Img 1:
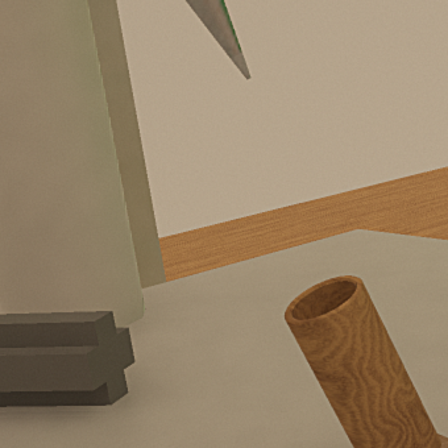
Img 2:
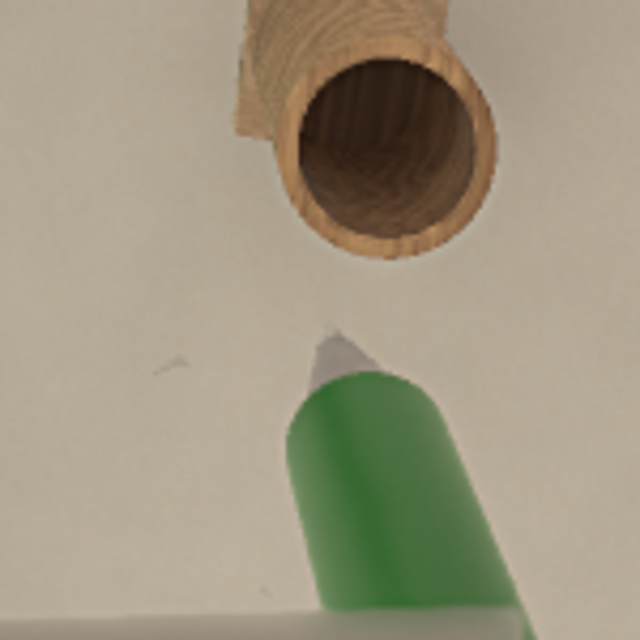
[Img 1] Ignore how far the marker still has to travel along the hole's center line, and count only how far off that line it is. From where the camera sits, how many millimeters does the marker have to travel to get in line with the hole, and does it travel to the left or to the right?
9 mm, to the left

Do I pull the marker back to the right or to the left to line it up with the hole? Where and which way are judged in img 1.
left

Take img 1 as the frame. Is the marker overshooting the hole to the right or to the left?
right

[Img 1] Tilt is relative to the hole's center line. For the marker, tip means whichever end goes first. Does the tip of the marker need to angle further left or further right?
Further left

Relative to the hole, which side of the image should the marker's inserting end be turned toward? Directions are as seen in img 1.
Left

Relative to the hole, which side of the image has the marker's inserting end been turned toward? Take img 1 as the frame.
Right

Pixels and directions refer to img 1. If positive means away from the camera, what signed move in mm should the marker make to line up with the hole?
-7 mm
